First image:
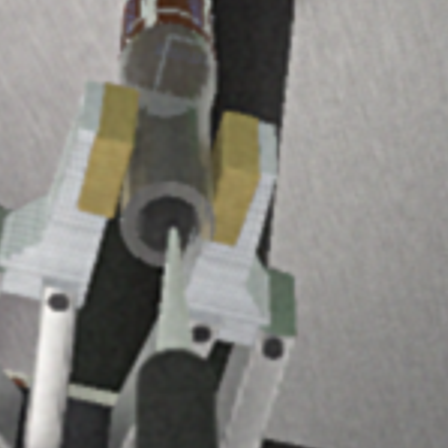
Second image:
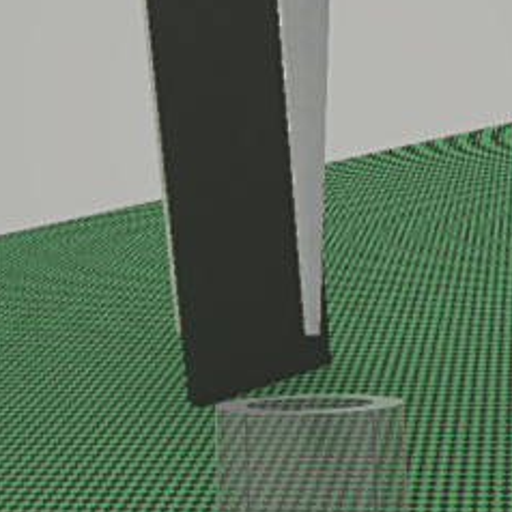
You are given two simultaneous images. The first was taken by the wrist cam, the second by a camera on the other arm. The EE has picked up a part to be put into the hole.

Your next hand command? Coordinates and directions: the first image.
It's lined up and straight, so slide it straight in.
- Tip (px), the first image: (173, 232)
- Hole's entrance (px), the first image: (168, 225)
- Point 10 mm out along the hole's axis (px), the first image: (168, 252)
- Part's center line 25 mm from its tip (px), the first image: (174, 307)
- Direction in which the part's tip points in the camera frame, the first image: [0.00, -0.55, 0.84]
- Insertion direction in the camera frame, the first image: [0.00, -0.55, 0.84]
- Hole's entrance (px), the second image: (309, 403)
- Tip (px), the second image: (312, 334)
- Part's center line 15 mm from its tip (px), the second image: (308, 168)
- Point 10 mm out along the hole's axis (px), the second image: (306, 288)
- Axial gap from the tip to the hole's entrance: 0.0059 m
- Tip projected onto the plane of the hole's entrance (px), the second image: (314, 401)
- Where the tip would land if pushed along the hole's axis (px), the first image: (173, 216)
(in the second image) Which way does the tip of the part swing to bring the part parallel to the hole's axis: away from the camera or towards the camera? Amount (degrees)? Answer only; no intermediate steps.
0 degrees
